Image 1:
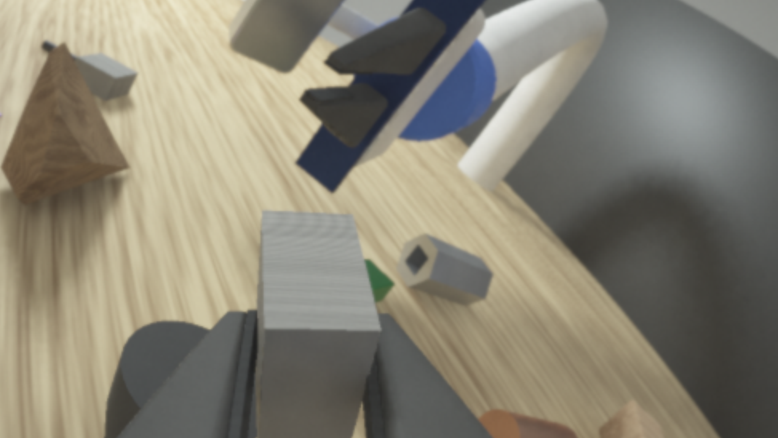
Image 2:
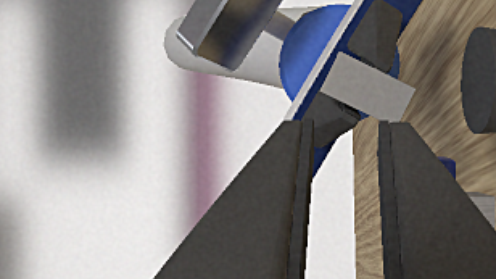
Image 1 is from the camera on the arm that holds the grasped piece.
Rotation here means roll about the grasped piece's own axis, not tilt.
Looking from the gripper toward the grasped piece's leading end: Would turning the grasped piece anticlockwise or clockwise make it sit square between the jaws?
Anticlockwise
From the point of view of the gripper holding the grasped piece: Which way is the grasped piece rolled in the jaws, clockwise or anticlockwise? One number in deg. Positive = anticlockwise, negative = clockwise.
-5.1
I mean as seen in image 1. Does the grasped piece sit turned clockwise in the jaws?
Yes
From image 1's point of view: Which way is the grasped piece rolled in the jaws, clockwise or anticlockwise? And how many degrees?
Clockwise, 5.1 degrees
